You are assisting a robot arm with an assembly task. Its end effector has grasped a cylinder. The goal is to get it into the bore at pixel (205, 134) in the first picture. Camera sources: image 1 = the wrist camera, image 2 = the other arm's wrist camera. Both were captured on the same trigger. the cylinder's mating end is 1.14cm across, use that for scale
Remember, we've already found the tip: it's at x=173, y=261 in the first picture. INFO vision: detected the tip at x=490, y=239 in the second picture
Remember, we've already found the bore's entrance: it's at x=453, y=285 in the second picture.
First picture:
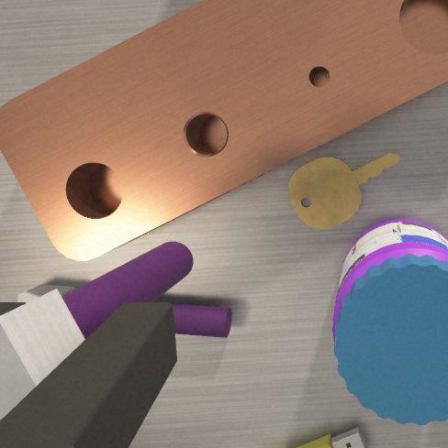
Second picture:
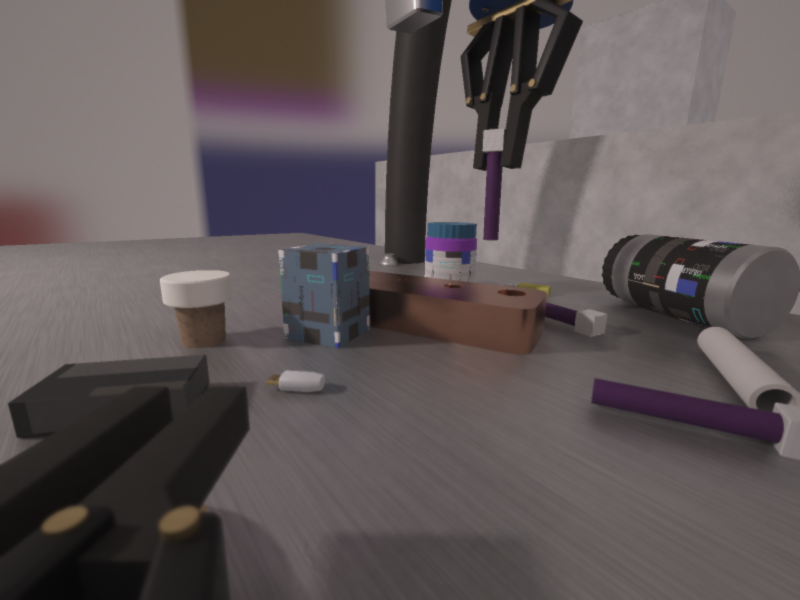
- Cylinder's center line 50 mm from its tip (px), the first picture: x=82, y=318
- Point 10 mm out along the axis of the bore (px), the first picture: x=196, y=134
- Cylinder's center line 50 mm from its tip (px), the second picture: x=494, y=171
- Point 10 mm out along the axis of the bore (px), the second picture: x=453, y=272
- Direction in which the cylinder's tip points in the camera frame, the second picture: [0.00, 0.97, 0.25]
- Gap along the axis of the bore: 32.3 mm
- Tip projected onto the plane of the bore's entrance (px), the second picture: x=487, y=280
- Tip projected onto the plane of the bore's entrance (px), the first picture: x=206, y=238
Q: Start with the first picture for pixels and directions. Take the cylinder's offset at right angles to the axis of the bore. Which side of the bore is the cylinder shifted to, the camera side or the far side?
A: The far side, 12.1 mm.
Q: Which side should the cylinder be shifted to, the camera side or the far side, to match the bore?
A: The camera side, 12.1 mm.
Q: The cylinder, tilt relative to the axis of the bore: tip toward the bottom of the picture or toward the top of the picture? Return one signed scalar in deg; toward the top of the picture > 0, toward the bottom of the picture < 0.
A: -1
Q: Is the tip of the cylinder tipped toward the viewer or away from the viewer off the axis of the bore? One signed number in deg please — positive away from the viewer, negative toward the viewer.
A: 1
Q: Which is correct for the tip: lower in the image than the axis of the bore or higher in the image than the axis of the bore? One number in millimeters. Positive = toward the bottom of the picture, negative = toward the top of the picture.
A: 33.7
